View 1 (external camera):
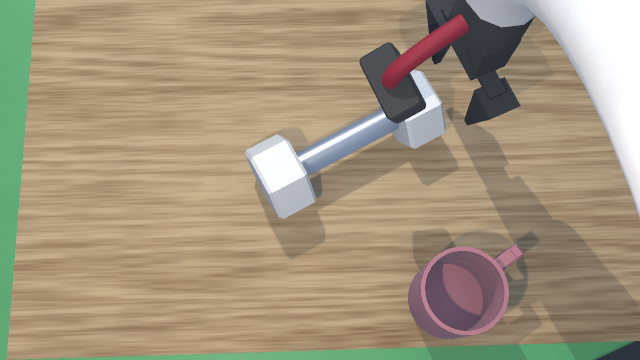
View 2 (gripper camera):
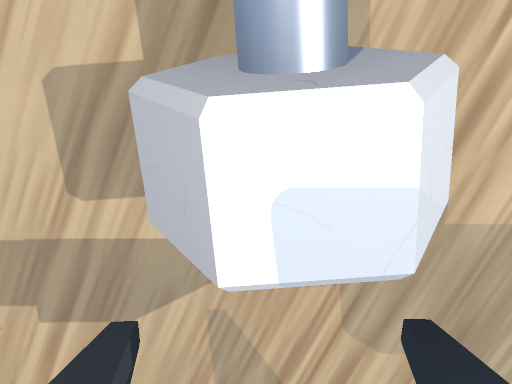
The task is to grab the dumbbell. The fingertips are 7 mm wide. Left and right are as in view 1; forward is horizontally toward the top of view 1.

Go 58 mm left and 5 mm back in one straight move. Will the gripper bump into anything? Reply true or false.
true
